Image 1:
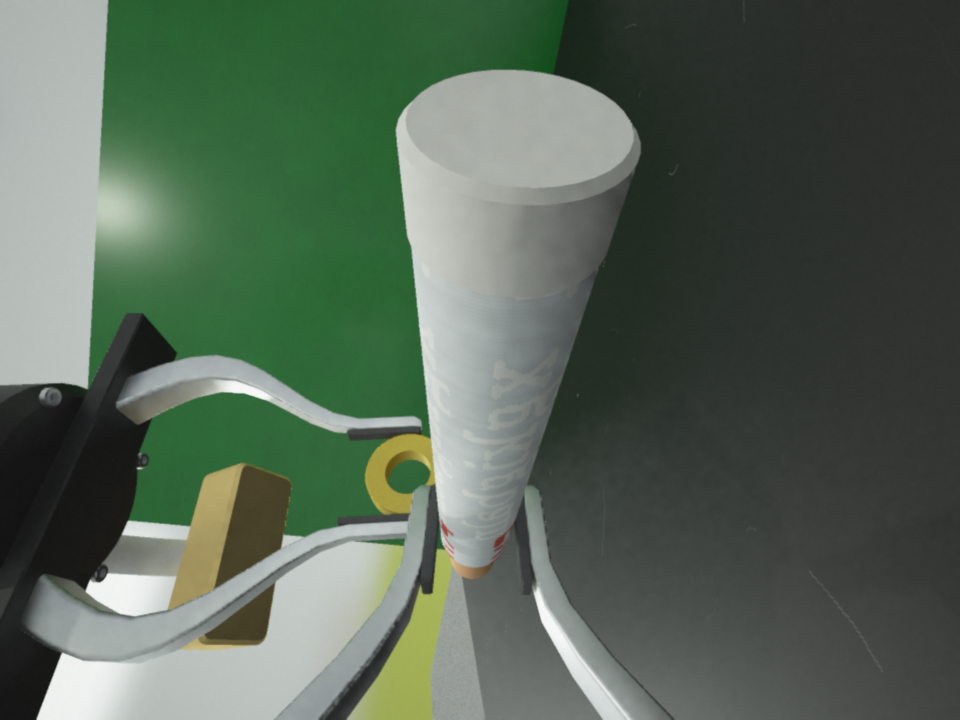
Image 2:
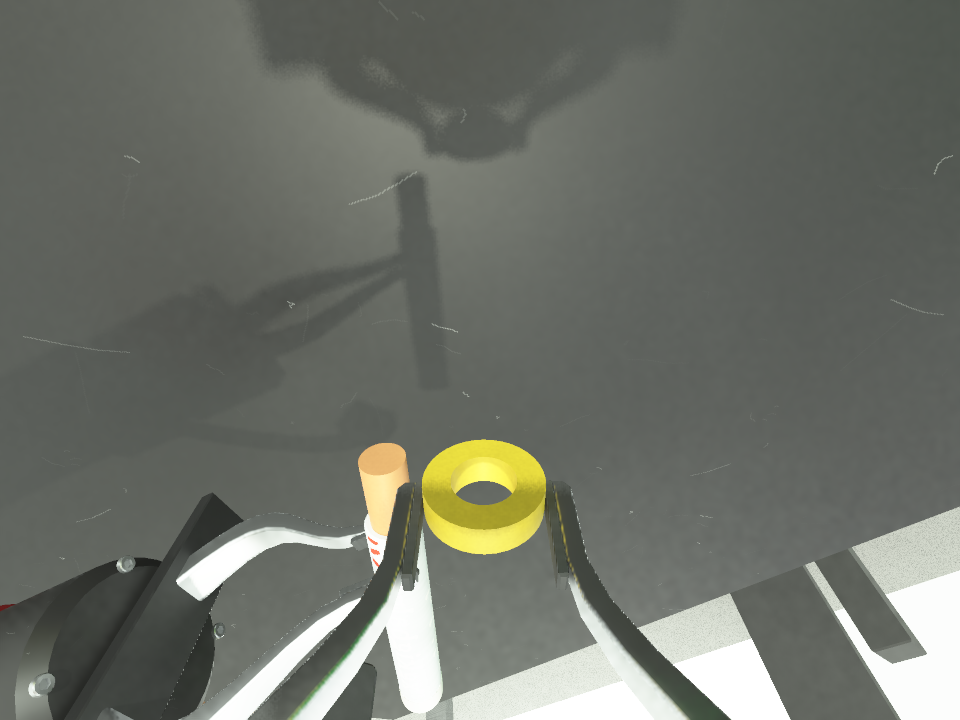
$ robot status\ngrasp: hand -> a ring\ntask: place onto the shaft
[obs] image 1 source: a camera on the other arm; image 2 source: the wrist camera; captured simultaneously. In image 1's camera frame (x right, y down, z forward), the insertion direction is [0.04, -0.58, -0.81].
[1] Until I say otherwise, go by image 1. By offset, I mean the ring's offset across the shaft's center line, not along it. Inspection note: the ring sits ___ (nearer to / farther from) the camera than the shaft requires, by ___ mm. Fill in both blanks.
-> Farther from, 24.8 mm

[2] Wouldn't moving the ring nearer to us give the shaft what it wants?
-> Yes

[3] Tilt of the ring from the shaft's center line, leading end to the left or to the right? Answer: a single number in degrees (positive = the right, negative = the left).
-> -1
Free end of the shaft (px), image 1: (472, 554)
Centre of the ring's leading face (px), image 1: (407, 471)
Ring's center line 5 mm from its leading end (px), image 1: (409, 478)
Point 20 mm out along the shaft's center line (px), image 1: (470, 572)
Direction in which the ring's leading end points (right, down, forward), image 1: [0.03, -0.57, -0.82]
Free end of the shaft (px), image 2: (382, 458)
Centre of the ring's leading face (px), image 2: (484, 504)
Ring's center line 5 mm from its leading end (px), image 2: (483, 485)
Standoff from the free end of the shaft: 2.7 mm
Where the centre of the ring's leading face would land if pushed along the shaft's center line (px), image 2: (484, 513)
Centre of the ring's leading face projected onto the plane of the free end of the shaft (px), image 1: (407, 467)
